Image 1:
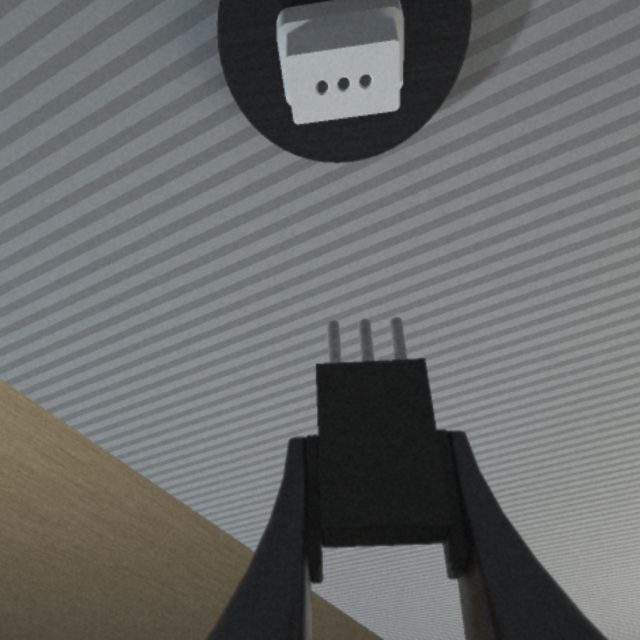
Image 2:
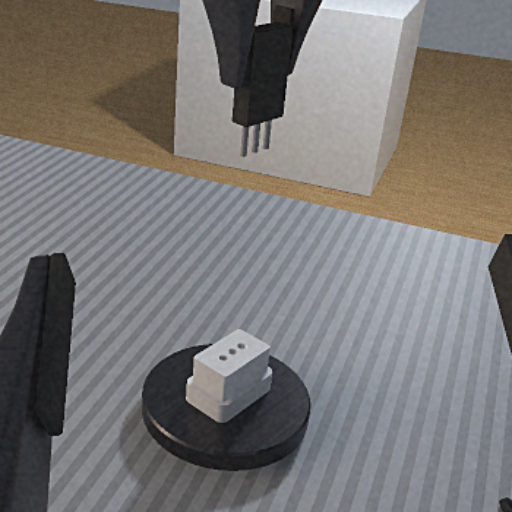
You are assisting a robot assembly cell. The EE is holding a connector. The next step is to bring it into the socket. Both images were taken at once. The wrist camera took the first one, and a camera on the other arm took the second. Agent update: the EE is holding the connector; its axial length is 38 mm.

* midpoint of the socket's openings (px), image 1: (343, 84)
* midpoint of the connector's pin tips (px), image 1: (364, 323)
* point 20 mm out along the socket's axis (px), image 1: (348, 131)
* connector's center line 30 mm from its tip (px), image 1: (379, 484)
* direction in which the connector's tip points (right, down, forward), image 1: [-0.01, -0.84, 0.54]
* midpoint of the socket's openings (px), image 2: (232, 351)
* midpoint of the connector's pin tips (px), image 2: (254, 151)
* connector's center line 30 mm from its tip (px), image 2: (263, 54)
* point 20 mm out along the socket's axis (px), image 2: (237, 305)
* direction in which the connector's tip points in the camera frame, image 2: [-0.04, 0.86, 0.51]
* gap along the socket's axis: 77.6 mm
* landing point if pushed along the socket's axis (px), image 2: (234, 352)
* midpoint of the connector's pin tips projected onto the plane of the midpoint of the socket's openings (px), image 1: (342, 80)
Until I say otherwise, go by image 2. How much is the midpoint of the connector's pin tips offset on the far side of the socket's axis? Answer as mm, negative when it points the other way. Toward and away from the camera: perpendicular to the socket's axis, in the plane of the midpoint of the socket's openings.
-0.4
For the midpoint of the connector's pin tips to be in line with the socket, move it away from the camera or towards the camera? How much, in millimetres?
away, 0.4 mm
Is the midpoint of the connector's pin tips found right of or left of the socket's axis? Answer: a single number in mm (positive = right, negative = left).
+0.9
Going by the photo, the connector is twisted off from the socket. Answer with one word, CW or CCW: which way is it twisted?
CW
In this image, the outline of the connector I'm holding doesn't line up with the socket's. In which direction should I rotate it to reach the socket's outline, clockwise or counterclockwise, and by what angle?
Counterclockwise, 4°.
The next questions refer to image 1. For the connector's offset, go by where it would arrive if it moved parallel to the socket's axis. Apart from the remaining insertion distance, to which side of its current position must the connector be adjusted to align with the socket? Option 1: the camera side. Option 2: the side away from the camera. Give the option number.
2
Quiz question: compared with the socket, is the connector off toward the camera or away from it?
Toward it
